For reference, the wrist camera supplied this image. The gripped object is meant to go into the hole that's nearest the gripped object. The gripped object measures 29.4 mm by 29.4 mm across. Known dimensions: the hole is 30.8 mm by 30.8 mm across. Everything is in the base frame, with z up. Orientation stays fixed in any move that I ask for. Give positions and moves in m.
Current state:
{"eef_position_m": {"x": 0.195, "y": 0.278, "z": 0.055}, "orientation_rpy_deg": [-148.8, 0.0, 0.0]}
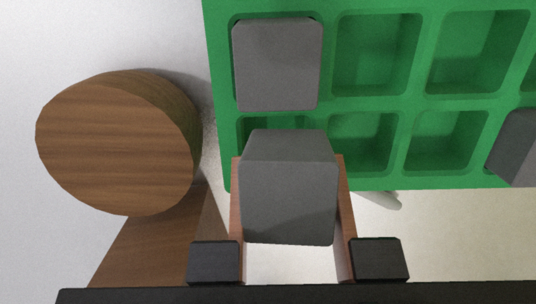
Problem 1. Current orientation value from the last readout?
[-148.8, 0.0, 0.0]
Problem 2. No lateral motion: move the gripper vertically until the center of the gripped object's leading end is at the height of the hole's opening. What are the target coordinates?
{"x": 0.195, "y": 0.278, "z": 0.043}
